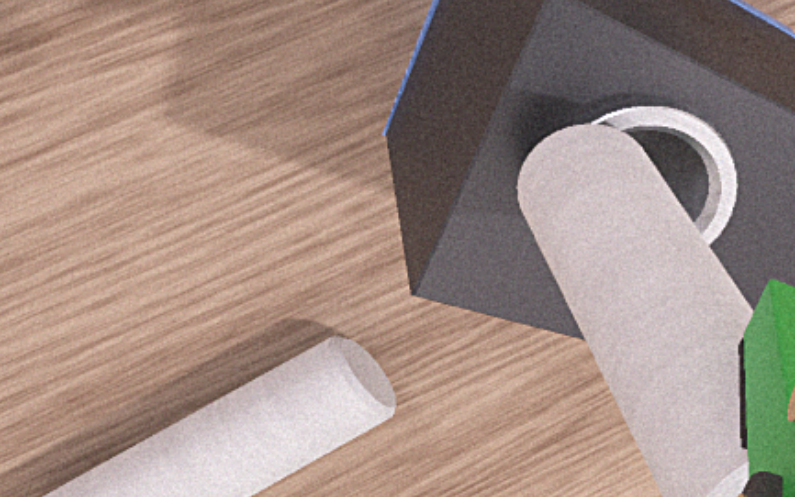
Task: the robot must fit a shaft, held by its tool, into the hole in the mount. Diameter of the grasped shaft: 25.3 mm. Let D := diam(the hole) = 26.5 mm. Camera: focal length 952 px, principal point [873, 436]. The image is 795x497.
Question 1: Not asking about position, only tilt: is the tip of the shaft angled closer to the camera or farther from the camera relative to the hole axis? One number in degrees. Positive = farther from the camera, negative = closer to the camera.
-2
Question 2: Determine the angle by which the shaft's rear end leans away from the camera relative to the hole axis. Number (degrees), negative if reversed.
2
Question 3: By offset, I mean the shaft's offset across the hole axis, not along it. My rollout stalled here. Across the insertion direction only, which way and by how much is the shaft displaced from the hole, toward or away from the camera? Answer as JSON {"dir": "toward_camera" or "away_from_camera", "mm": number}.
{"dir": "toward_camera", "mm": 9.3}
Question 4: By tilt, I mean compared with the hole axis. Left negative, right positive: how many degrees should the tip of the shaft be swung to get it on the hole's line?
5°
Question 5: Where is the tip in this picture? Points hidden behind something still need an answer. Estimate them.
[584, 181]
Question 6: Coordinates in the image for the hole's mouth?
[647, 196]
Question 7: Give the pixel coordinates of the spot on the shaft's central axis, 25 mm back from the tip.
[627, 255]
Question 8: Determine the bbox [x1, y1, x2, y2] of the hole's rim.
[579, 135, 711, 252]
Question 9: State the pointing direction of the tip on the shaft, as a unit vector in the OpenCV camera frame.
[-0.47, -0.67, 0.58]
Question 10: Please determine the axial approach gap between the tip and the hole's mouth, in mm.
2.4
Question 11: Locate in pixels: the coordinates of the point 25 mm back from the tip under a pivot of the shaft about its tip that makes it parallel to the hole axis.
[613, 257]
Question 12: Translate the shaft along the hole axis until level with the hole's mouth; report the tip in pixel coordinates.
[581, 175]
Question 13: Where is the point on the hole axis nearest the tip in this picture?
[650, 202]
